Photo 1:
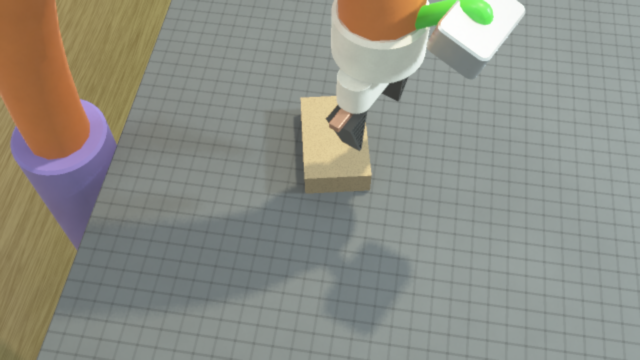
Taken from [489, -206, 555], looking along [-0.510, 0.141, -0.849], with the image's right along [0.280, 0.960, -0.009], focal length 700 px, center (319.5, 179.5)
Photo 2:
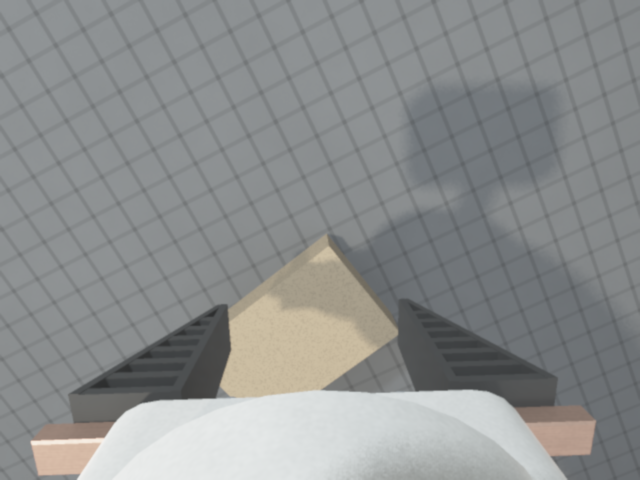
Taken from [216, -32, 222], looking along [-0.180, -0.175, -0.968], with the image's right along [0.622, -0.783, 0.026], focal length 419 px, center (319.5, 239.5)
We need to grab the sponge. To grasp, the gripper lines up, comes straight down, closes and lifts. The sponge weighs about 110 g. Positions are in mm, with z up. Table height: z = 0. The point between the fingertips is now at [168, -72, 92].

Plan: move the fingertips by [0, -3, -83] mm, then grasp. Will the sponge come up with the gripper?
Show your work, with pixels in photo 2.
Open fingertips: [263, 260] and [370, 257]
Their height above the table: 9 mm
Way in: clear.
The fingers overlap it by 17 mm from their tips.
They meet a corner or a slope.
That's too steep for friction to hold.
Answer: No.
